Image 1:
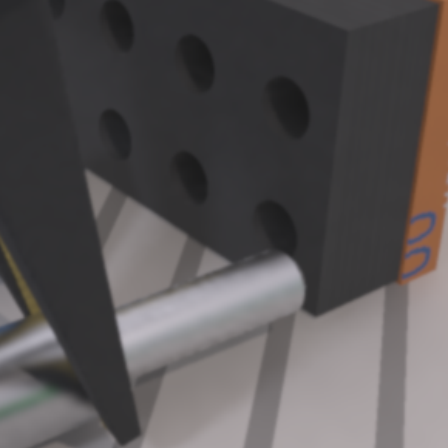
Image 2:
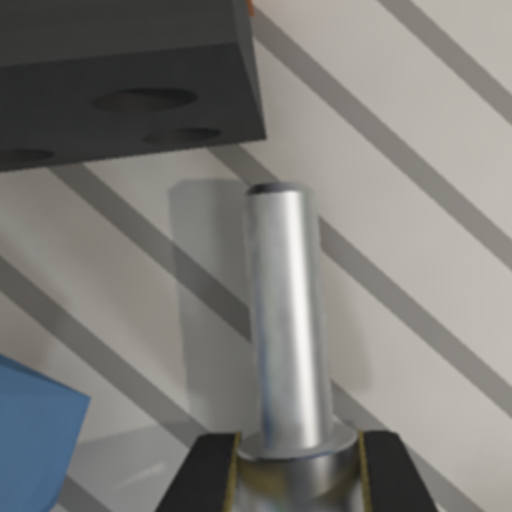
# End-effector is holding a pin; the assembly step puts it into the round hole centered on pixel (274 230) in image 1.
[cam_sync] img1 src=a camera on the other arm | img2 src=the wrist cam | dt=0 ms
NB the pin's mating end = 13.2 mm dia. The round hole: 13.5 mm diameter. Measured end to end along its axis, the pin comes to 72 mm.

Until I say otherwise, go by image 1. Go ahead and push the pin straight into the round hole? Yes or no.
No. Tilt the pin's back end 4 degrees nearer to the camera, pivoting on its tip. Move the pin 1.0 cm toward the top of the picture and 1.1 cm further from the camera. Then push it straight in.
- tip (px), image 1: [289, 277]
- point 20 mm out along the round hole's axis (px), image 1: [202, 259]
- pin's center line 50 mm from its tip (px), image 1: [73, 363]
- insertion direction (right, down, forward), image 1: [0.82, -0.27, 0.49]
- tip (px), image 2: [278, 184]
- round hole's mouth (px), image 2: [182, 136]
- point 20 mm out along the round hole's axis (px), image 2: [198, 250]
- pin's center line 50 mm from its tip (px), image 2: [299, 464]
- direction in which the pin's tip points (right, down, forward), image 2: [-0.07, -1.00, -0.01]
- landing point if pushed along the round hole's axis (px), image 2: [269, 126]
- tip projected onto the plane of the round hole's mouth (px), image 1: [326, 261]

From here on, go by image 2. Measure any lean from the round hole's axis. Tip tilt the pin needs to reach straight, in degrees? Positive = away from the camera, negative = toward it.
+2°

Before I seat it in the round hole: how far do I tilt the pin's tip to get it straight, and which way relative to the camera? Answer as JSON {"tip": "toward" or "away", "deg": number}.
{"tip": "away", "deg": 2}
